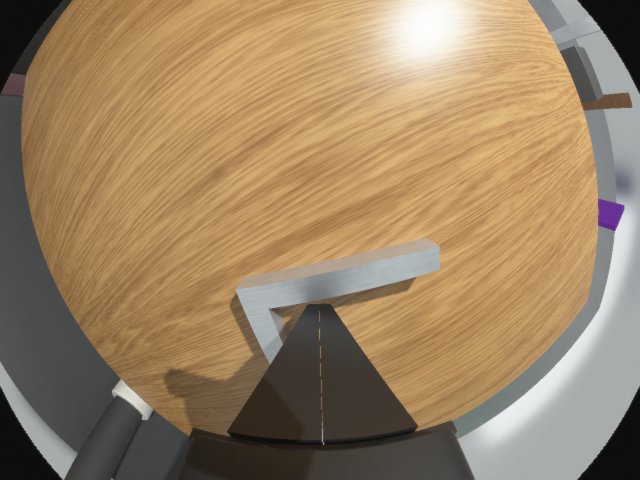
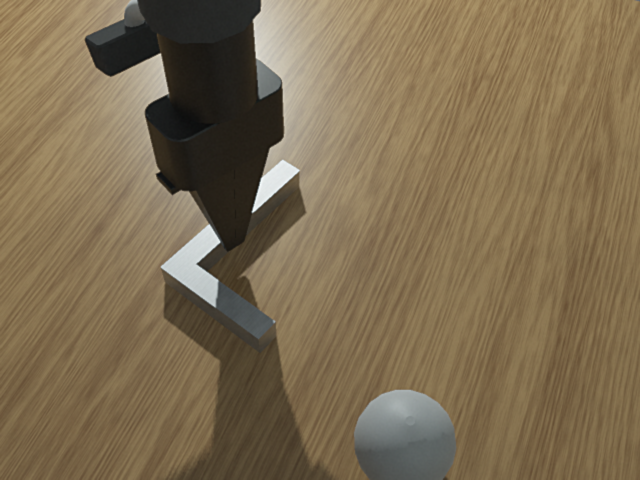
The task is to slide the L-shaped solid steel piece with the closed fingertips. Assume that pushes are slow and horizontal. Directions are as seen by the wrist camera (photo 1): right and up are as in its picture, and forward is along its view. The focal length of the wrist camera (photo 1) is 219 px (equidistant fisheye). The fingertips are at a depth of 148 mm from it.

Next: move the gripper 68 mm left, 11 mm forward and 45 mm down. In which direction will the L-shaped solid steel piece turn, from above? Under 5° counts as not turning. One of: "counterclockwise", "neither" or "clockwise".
neither
